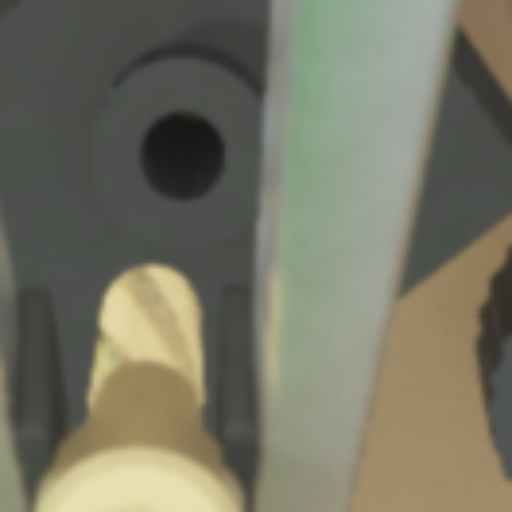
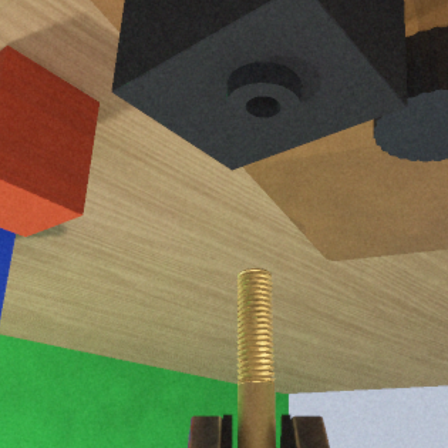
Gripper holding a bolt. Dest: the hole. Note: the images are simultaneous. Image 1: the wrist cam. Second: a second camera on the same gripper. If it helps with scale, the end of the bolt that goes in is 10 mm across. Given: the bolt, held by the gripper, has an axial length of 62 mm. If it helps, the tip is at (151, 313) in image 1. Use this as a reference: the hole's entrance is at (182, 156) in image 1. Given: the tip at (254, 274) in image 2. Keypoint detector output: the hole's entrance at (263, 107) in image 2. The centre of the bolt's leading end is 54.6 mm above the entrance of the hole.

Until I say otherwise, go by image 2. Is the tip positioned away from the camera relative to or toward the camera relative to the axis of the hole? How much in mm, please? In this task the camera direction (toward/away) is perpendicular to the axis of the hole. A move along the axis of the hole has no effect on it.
toward, 0.3 mm
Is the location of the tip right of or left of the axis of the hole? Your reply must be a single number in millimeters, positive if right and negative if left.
0.0
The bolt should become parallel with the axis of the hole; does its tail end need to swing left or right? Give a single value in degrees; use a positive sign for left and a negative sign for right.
3.4
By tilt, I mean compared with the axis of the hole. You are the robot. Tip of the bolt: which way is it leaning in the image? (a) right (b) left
b
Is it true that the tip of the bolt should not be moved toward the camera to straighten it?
No
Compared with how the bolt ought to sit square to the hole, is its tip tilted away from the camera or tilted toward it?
Away from the camera
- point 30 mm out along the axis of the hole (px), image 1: (167, 235)
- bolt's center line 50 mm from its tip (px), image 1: (141, 496)
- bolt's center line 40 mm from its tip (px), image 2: (256, 419)
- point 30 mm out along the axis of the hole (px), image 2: (258, 195)
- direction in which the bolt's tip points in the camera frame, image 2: [0.00, -0.93, 0.37]
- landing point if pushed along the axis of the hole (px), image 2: (263, 106)
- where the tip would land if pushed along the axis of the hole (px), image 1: (182, 153)
